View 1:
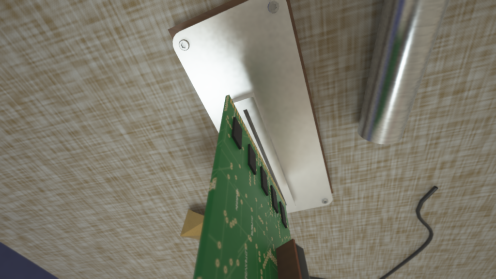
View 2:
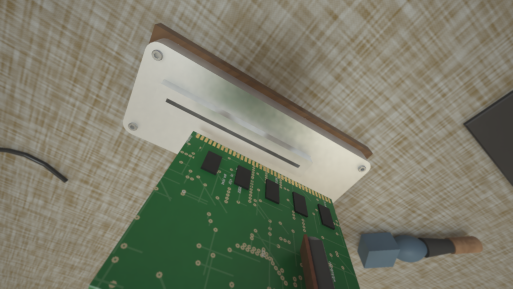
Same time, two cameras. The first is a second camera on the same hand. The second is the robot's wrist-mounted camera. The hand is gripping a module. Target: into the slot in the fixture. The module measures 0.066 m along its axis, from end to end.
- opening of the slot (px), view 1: (268, 165)
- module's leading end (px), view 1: (261, 159)
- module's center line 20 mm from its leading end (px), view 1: (263, 192)
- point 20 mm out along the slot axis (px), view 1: (270, 190)
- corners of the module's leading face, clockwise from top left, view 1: (227, 99), (231, 97), (284, 200), (281, 201)
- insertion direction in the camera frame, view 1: [0.03, -0.56, 0.83]
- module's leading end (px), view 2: (266, 168)
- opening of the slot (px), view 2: (239, 136)
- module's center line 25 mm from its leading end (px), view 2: (265, 206)
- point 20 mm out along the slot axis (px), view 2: (236, 159)
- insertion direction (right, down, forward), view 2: [-0.01, -0.54, 0.84]
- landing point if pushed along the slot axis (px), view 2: (265, 151)
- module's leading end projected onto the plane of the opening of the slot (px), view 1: (260, 143)
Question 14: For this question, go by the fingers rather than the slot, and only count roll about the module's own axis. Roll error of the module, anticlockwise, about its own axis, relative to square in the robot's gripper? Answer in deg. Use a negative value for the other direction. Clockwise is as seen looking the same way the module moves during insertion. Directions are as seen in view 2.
-27
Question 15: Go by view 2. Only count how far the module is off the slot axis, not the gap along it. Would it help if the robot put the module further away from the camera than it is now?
No
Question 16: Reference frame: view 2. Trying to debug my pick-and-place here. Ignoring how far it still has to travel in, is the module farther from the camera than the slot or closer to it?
Farther
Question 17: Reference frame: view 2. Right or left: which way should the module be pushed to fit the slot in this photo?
It should be pushed to the left.
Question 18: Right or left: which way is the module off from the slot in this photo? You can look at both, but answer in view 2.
It's off to the right.
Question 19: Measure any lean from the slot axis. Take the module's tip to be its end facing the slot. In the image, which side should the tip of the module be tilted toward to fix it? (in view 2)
Left
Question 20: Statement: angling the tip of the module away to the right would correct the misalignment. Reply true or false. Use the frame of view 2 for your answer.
false
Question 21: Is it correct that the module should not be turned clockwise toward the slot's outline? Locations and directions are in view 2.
No
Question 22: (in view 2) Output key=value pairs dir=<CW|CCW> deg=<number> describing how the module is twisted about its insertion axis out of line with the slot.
dir=CCW deg=2
